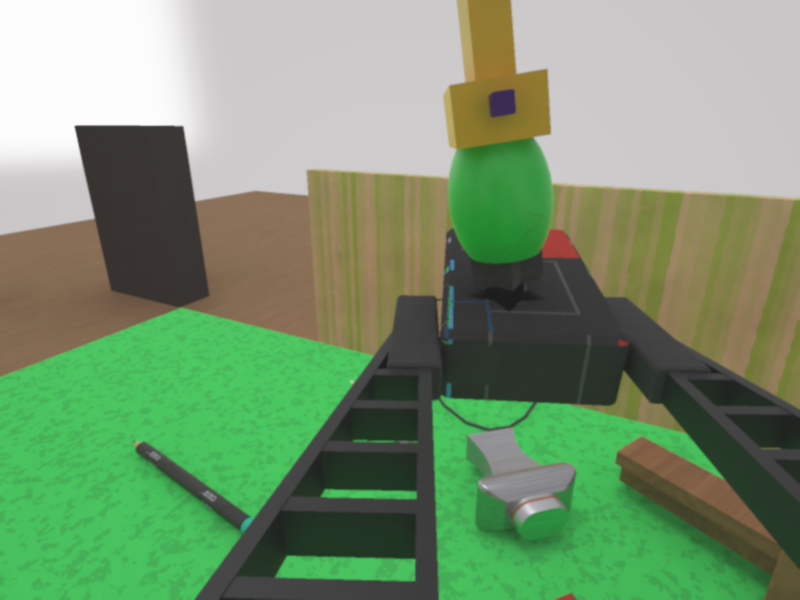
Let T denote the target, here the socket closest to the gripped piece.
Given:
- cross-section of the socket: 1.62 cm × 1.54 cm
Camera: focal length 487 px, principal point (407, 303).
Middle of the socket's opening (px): (505, 292)
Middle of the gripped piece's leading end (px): (506, 281)
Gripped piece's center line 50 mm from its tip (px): (484, 38)
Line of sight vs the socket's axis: 64 deg
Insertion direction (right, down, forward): [0.01, 0.89, 0.46]
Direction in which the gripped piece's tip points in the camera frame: [0.15, 0.94, 0.32]
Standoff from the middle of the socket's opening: 2.9 mm
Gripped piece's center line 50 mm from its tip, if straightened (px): (529, 30)
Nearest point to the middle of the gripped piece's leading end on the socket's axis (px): (506, 281)
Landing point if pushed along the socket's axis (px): (505, 292)

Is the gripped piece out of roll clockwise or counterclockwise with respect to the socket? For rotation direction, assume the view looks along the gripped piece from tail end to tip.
Counterclockwise

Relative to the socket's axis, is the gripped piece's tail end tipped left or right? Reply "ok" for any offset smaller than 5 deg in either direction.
Left

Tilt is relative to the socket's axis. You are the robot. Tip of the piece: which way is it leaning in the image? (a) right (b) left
a

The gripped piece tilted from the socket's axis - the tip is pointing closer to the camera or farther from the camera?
Closer

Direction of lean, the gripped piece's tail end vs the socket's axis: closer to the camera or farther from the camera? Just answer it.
Farther

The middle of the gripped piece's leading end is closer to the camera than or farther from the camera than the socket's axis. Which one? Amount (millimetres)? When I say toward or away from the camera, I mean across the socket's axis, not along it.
Closer, 0.1 mm
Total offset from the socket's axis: 0.1 mm
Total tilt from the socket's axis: 12 deg
